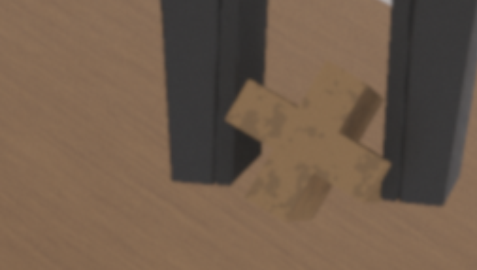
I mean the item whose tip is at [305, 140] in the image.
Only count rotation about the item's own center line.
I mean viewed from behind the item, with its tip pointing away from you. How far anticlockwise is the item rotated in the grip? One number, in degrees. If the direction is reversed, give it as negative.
26
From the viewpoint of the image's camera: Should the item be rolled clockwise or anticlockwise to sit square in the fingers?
Anticlockwise
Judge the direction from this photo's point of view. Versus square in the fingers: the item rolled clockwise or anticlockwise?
Clockwise
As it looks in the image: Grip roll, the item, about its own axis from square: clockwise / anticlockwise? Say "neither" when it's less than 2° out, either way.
Clockwise
